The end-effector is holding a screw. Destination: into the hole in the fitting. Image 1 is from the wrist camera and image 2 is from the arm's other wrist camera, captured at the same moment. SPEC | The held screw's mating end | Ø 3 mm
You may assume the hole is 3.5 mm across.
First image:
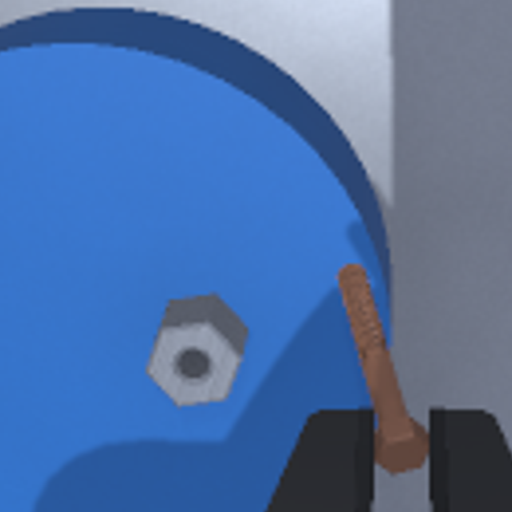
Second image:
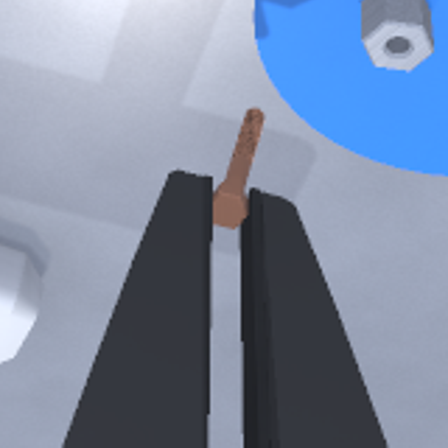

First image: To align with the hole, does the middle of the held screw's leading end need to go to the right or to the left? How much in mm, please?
14.5 mm left
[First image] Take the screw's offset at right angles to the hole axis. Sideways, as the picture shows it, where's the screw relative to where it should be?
Too far right
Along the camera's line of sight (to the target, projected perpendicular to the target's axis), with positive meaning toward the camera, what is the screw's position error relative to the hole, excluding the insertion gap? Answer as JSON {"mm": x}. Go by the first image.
{"mm": 16.6}
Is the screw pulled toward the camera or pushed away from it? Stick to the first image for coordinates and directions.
pulled
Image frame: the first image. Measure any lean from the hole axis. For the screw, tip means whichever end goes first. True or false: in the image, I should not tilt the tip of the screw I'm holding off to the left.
True
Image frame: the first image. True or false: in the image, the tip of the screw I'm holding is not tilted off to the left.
False
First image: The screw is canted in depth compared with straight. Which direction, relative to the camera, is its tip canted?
Toward the camera
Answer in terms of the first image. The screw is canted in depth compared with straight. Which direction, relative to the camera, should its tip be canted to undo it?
Away from the camera
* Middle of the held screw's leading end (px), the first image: (351,273)
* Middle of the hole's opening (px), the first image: (193,366)
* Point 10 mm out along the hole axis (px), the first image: (182,405)
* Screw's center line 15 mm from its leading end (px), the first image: (379,372)
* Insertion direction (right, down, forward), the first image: [0.00, -0.17, 0.99]
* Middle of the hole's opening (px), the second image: (398,48)
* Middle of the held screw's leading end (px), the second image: (255,116)
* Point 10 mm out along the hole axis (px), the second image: (401,99)
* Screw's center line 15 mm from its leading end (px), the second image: (239,167)
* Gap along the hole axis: 7.4 mm
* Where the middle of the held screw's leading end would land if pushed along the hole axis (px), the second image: (257,79)
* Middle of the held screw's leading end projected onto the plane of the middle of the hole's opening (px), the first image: (353,249)
